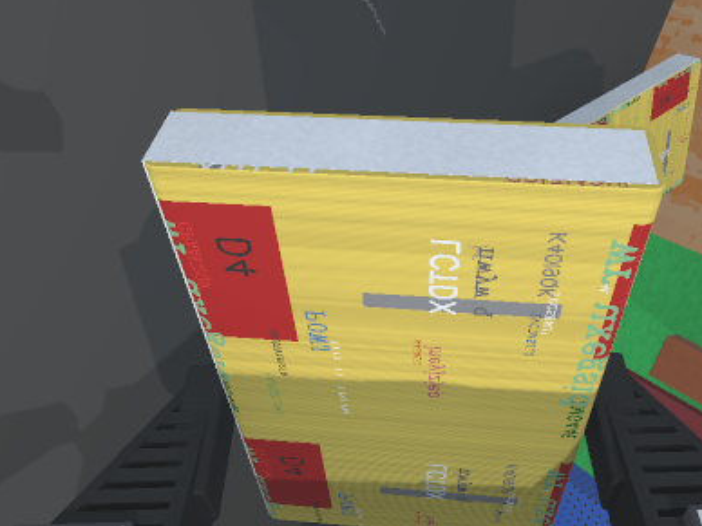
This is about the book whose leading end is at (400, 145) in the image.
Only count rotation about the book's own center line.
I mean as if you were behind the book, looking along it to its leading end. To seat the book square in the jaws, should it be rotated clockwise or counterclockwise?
Clockwise
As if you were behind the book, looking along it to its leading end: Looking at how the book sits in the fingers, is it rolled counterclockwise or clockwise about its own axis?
Counterclockwise
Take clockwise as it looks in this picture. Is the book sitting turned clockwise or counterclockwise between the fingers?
Clockwise
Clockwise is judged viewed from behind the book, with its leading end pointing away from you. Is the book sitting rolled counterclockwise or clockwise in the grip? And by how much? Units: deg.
Counterclockwise, 7 deg
